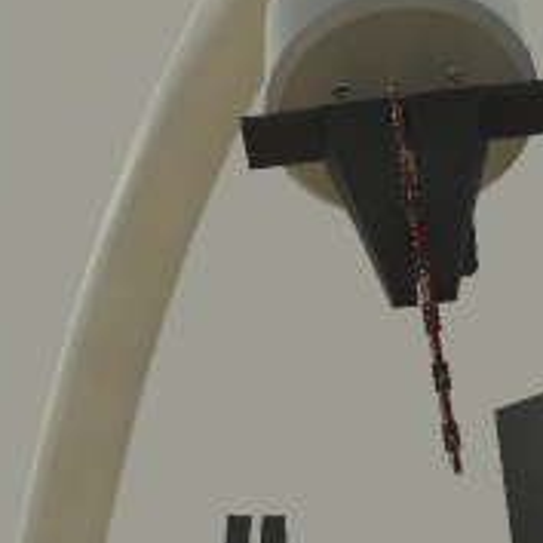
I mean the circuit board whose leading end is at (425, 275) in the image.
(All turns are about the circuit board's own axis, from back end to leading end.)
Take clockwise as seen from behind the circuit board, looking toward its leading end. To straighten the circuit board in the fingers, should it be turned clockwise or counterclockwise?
counterclockwise
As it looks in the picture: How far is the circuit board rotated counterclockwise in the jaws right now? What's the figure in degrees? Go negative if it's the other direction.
3
